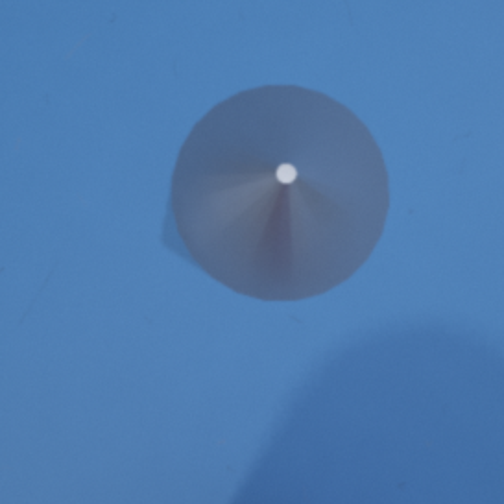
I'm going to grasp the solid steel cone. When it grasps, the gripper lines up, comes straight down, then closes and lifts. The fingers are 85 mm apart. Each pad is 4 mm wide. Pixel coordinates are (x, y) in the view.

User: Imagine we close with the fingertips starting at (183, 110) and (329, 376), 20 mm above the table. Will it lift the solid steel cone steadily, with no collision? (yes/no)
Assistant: no
